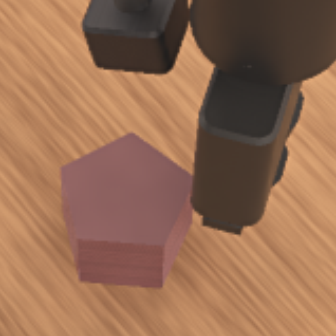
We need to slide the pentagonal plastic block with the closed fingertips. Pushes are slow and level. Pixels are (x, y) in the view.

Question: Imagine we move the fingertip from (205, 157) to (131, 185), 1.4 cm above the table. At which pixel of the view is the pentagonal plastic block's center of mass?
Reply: (125, 214)

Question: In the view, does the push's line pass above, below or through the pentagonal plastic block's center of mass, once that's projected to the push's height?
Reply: Above it

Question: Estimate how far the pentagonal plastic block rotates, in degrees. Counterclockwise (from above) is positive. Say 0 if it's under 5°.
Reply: 25
